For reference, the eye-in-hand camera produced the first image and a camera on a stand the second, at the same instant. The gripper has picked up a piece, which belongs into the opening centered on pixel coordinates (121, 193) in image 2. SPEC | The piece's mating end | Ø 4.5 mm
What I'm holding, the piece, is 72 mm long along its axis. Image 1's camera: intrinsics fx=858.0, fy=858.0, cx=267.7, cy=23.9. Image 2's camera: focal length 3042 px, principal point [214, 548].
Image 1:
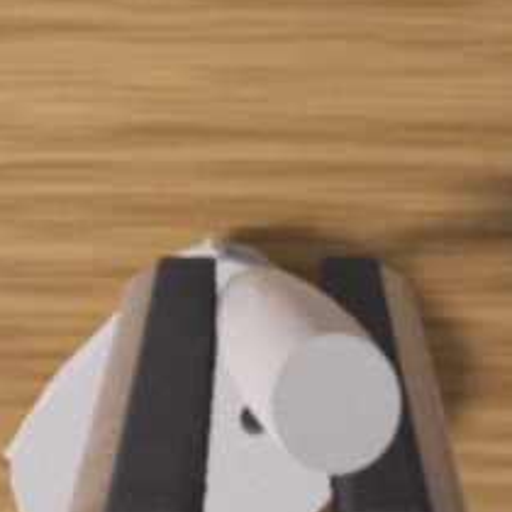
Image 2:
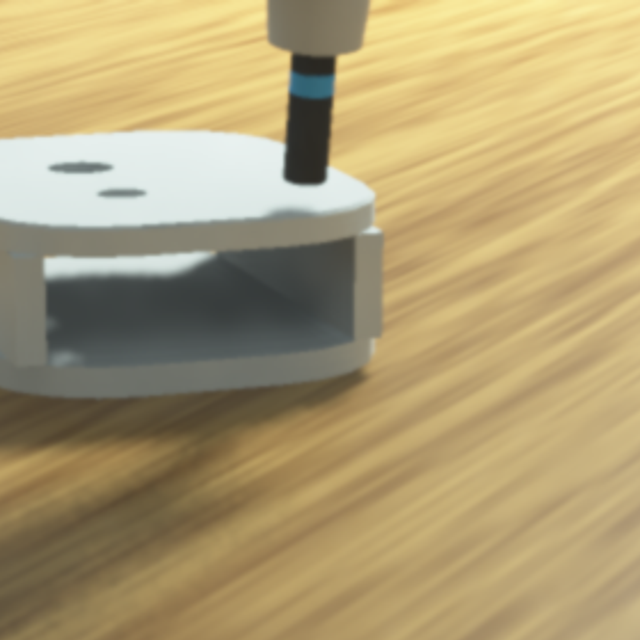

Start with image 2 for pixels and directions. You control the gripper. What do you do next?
Swing the piece's rear end 4° left and 8° farther from the camera, pivoting on its tip. Shift the piece 18 mm left and 7 mm farther from the camera. Then slide it straight in.
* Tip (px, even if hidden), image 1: [243, 292]
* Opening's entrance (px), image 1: [256, 418]
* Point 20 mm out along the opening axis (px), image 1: [259, 476]
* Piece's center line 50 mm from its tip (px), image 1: [290, 349]
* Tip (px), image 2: [304, 179]
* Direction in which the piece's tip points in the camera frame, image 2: [-0.06, 0.91, 0.42]
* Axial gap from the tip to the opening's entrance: 3 mm
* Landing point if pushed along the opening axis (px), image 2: [304, 205]
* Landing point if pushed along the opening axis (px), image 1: [243, 289]
